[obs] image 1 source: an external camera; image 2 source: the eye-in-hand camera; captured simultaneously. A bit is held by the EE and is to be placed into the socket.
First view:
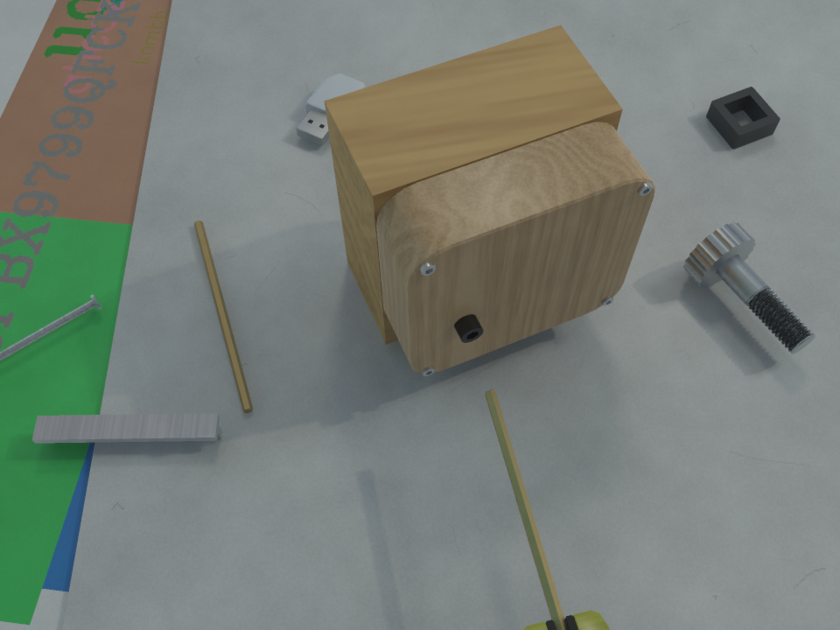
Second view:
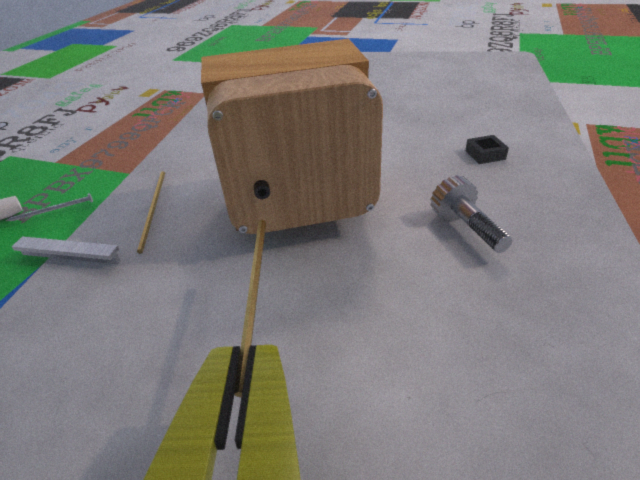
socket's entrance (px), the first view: (472, 335)
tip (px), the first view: (489, 392)
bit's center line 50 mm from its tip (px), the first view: (540, 560)
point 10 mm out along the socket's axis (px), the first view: (487, 363)
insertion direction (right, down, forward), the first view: [-0.40, -0.79, 0.46]
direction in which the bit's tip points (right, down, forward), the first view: [-0.23, -0.84, 0.50]
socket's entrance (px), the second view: (262, 192)
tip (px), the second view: (262, 222)
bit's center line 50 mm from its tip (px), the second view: (250, 311)
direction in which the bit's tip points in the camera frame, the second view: [-0.02, -0.64, 0.77]
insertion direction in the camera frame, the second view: [-0.20, -0.62, 0.76]
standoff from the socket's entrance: 17.2 mm
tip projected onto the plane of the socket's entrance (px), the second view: (258, 200)
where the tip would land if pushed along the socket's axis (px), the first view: (465, 344)
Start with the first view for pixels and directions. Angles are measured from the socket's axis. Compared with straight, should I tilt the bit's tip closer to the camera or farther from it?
Closer to the camera.
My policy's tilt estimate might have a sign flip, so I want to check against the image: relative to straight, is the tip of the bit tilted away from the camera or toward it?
The tip is tilted away from the camera.
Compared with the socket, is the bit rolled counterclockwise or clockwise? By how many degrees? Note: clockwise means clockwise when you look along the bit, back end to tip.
Can't tell exactly from this view: somewhere between 27 deg clockwise and 9 deg counterclockwise. A closer look or another angle would help.
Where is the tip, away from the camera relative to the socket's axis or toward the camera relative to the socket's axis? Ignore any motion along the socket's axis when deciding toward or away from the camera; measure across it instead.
away
